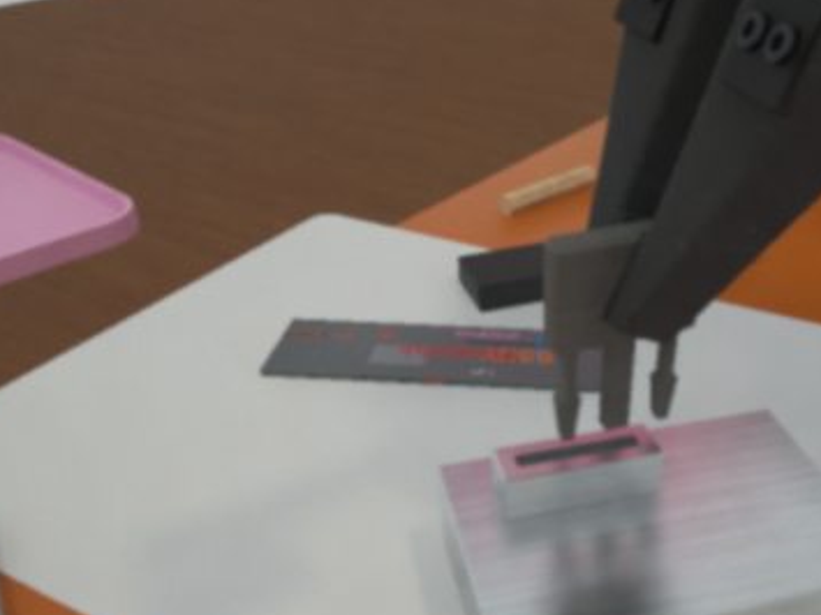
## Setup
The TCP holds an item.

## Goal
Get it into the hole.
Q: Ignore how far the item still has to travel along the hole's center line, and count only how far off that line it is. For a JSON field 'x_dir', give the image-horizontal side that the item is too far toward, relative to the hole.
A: right
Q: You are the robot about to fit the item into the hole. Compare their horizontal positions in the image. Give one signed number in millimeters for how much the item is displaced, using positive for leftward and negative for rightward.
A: -8.0 mm
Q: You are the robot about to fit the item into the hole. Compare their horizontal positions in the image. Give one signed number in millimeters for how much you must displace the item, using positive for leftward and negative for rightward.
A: +8.0 mm
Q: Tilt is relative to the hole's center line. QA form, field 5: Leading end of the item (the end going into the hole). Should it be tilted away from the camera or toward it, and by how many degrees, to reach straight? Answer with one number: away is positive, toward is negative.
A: -1.8°
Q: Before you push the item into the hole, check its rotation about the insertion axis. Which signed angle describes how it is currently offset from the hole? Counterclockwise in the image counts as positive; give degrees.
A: +4.7°
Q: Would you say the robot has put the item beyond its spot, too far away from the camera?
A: Yes
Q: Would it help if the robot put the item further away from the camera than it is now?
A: No
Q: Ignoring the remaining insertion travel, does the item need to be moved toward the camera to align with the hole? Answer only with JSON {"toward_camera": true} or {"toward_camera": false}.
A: {"toward_camera": true}
